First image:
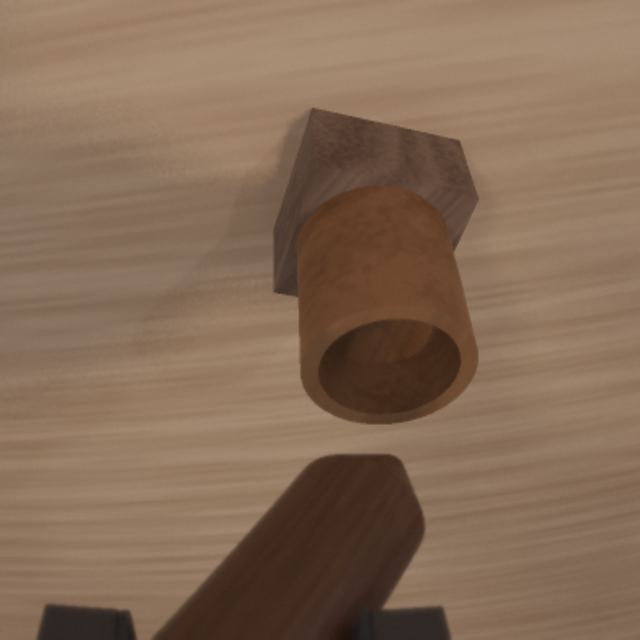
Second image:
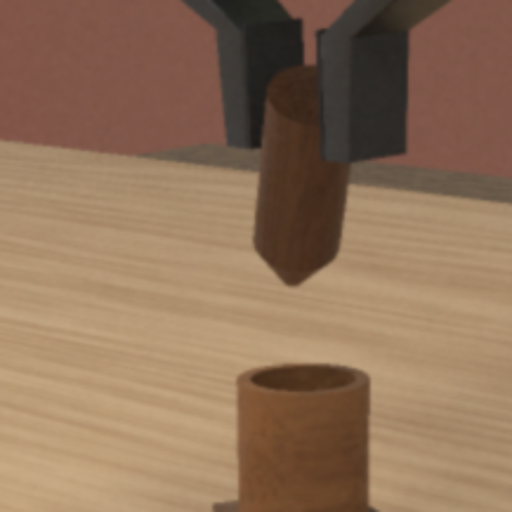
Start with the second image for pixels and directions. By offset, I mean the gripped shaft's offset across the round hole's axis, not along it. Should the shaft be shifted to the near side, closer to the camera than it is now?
No
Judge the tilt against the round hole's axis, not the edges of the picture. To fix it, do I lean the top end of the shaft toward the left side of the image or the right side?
Left side
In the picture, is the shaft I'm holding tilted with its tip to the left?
Yes
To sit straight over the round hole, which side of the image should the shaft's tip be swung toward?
Right
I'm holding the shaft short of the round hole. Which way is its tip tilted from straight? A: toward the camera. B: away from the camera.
B
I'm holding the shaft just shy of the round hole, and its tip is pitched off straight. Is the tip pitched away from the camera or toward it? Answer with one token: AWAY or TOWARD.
AWAY
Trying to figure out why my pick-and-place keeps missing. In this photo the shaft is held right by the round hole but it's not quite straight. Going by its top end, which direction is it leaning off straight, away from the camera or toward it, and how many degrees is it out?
Toward the camera, 32.6°
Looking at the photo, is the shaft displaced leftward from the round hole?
Yes
